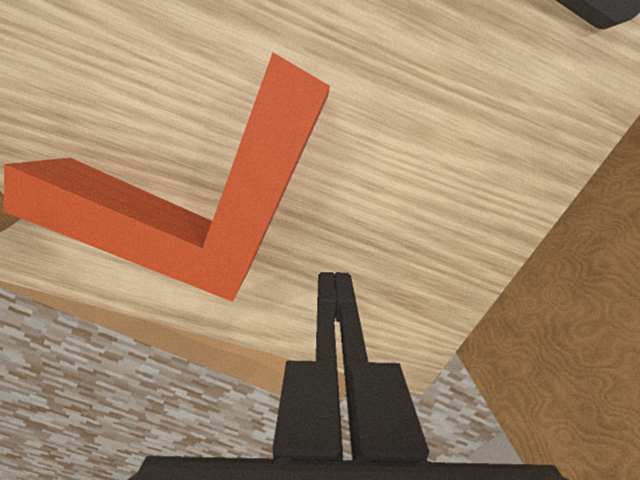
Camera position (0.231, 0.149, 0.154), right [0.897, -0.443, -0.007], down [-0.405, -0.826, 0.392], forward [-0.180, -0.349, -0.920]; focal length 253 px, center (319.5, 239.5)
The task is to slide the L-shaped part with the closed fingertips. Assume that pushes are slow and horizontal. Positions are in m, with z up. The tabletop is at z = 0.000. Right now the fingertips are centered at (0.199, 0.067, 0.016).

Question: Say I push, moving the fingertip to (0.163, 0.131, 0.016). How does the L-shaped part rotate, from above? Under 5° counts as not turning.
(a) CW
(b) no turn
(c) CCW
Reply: b
